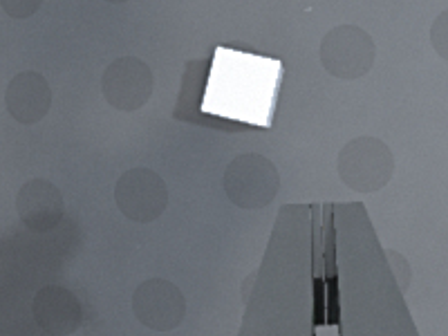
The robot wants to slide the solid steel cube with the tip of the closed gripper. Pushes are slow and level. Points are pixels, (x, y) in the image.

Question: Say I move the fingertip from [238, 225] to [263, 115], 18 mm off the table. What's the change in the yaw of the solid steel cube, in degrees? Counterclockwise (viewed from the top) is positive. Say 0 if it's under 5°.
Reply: 19
